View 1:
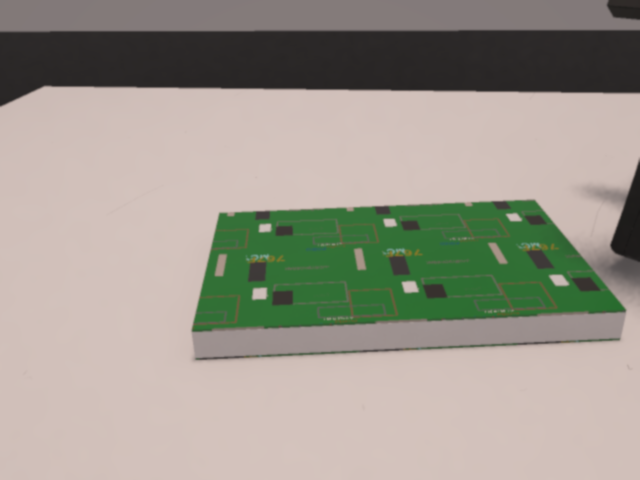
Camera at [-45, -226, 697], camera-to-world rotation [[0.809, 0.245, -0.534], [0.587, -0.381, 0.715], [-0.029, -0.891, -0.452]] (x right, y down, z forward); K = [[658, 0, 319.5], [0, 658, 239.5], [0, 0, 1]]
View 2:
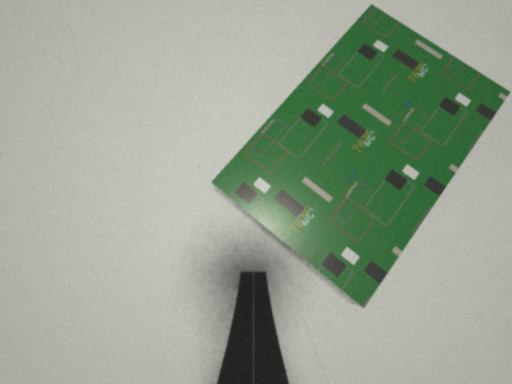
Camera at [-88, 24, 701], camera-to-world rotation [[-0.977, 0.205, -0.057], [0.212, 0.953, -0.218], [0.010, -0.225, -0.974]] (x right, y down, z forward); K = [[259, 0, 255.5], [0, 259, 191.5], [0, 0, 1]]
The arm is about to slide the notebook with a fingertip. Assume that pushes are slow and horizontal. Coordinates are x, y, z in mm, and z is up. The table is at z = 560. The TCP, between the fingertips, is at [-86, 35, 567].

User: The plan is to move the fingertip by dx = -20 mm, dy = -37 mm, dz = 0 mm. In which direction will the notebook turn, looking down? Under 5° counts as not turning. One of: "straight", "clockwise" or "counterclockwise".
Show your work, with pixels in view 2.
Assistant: The push goes from [253, 276] to [274, 195].
In view 2, it goes mostly up.
The center of mass is at [363, 139].
The push's line passes left of the center of mass.
Pushing up, left of the center of mass, turns it clockwise.
Answer: clockwise

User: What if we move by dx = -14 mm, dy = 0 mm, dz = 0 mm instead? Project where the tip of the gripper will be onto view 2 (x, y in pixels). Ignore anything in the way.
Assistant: [281, 269]

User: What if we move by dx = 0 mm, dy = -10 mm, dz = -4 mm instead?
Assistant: [249, 256]
